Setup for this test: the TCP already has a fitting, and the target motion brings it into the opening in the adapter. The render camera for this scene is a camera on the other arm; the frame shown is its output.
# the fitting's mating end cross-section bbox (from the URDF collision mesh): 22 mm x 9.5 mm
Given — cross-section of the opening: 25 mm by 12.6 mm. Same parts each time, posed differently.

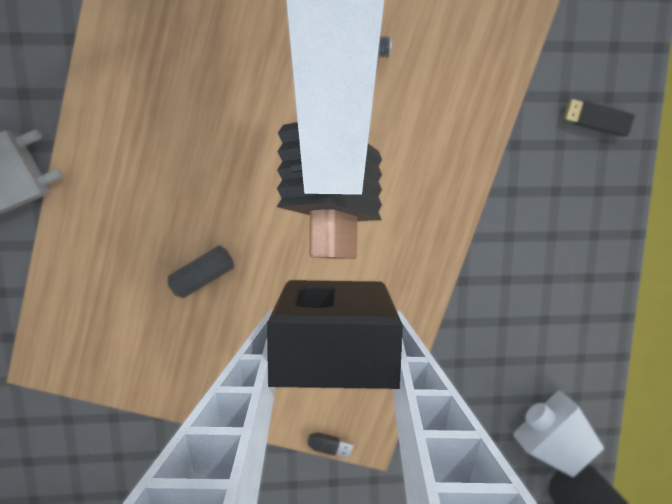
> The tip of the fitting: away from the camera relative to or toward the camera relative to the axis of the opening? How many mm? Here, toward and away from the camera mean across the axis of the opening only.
2 mm away
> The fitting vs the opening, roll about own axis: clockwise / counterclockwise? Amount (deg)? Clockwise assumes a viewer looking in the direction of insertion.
27° clockwise
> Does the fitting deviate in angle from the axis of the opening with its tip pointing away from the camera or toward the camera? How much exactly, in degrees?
13° toward
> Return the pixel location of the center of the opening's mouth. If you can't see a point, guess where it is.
(315, 295)
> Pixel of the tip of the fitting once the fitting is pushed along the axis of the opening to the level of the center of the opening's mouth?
(333, 294)
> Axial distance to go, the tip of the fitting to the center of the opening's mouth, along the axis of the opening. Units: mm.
13 mm

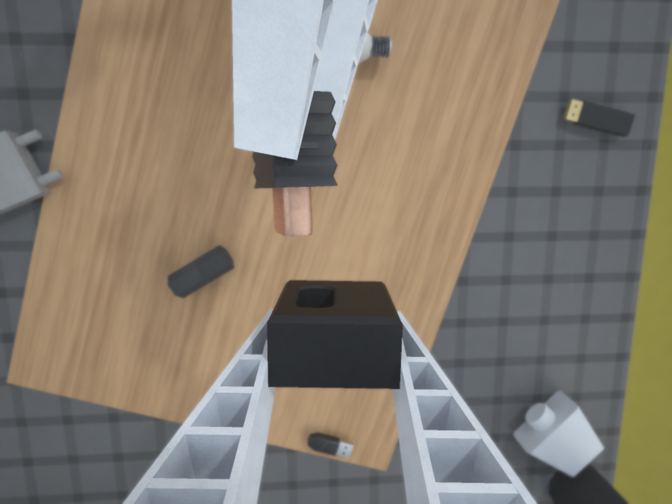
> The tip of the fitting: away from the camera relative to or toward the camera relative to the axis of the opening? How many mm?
1 mm away
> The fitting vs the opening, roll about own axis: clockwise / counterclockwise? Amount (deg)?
18° counterclockwise
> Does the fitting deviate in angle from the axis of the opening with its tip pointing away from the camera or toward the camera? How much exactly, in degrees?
2° toward
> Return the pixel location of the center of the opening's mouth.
(315, 295)
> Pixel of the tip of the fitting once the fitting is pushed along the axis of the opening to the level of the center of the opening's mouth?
(293, 295)
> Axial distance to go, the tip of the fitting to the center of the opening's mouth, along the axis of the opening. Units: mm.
22 mm

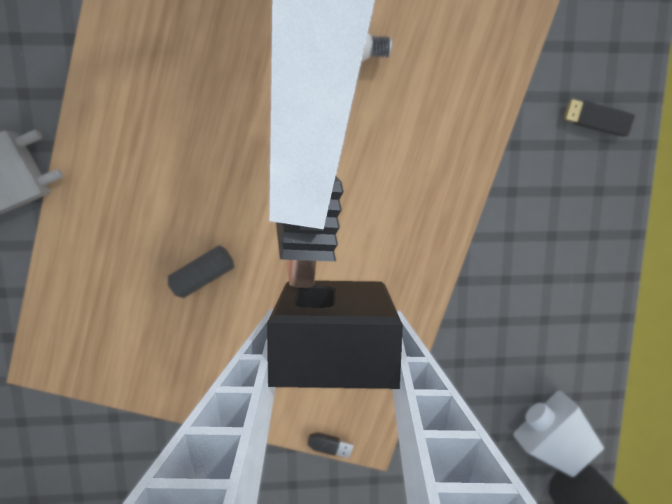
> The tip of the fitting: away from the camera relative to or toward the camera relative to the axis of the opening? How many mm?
19 mm away
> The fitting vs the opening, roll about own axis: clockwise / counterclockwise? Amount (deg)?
10° counterclockwise
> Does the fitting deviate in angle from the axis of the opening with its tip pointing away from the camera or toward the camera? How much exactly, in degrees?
9° away
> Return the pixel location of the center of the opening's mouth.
(315, 295)
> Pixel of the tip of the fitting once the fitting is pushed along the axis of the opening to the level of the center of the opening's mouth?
(299, 281)
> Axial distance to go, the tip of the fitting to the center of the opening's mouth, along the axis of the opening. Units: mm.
2 mm

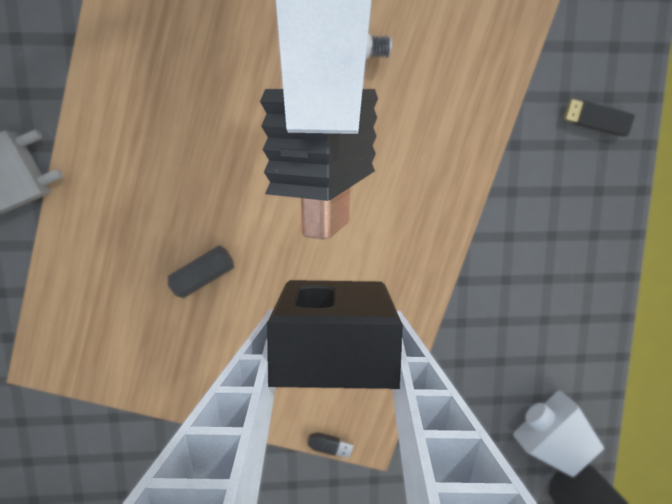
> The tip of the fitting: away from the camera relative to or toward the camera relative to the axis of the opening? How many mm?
7 mm toward
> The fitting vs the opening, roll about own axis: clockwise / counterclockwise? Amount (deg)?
20° clockwise
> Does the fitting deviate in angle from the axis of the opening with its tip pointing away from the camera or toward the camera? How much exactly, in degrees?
11° away
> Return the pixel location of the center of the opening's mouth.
(315, 295)
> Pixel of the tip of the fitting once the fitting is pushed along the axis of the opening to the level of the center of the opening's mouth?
(326, 301)
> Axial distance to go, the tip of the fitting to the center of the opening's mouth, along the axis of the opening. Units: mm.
25 mm

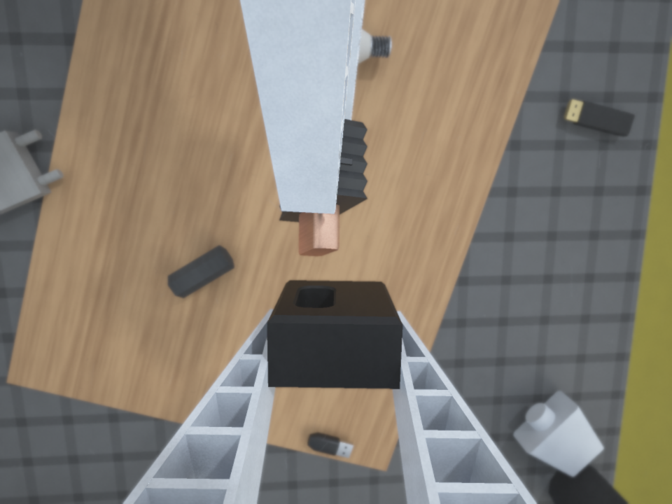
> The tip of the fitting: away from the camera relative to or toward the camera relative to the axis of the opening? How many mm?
6 mm away
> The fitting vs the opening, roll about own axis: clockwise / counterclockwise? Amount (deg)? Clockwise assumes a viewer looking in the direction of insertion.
21° counterclockwise
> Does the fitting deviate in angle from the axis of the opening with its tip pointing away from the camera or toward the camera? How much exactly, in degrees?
19° toward
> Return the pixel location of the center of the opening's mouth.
(315, 295)
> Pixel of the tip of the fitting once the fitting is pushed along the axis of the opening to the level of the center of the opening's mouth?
(317, 290)
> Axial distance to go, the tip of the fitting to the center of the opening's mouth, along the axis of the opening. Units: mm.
14 mm

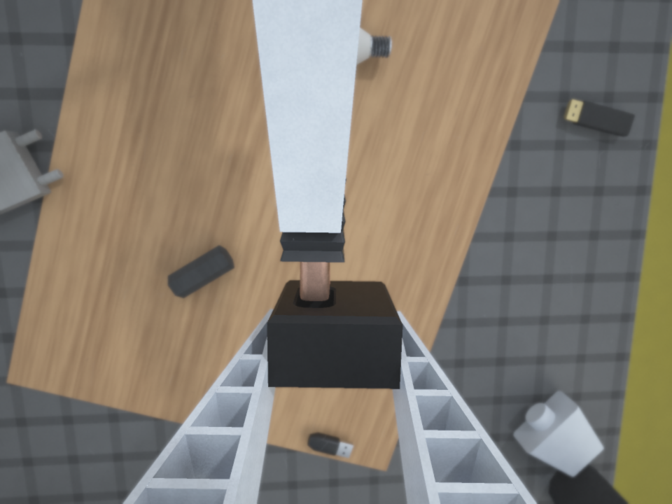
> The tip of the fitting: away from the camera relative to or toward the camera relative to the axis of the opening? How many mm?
0 mm
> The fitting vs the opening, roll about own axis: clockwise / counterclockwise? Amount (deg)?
0°
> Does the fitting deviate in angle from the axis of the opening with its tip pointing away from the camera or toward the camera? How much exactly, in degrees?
0°
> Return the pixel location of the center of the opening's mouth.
(315, 295)
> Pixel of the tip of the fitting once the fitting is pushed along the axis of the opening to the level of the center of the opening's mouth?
(315, 295)
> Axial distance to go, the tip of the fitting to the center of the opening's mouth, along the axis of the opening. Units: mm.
1 mm

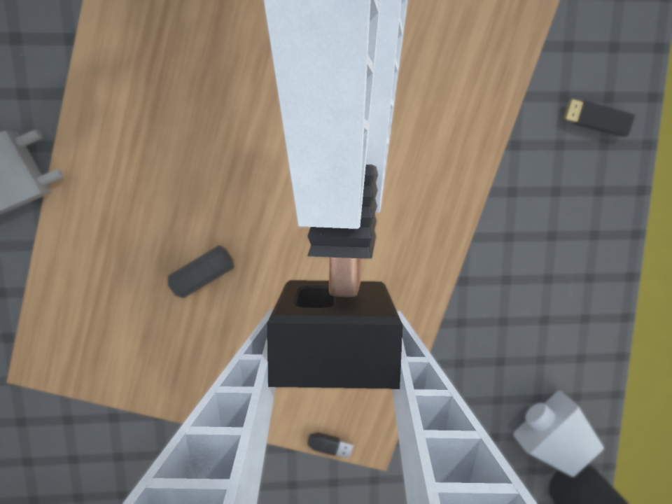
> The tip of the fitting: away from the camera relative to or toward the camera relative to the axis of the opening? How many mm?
0 mm
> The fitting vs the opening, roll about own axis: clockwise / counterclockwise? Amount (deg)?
7° clockwise
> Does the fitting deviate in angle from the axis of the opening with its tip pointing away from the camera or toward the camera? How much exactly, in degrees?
0°
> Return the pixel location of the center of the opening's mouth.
(315, 295)
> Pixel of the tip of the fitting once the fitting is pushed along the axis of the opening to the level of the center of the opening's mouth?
(345, 296)
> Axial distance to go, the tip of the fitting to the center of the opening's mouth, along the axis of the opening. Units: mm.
3 mm

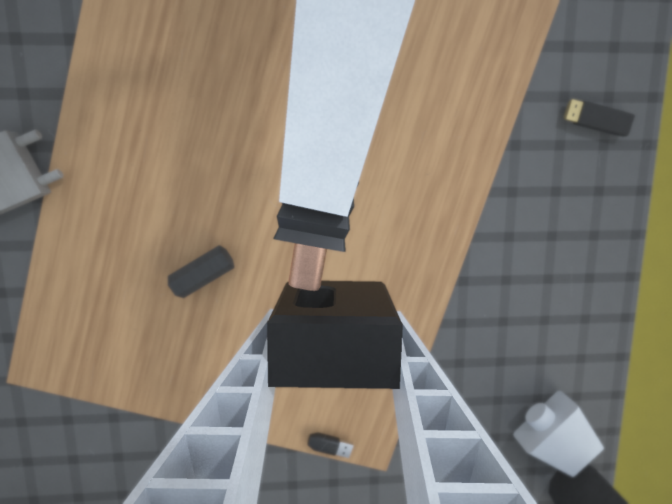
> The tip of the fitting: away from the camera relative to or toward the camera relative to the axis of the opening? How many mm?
13 mm toward
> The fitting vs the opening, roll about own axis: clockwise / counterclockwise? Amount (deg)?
0°
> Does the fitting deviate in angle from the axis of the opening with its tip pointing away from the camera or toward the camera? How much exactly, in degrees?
2° away
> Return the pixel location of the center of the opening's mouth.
(315, 295)
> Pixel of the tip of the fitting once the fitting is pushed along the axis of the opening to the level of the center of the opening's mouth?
(305, 307)
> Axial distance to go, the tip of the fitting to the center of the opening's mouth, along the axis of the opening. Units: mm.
9 mm
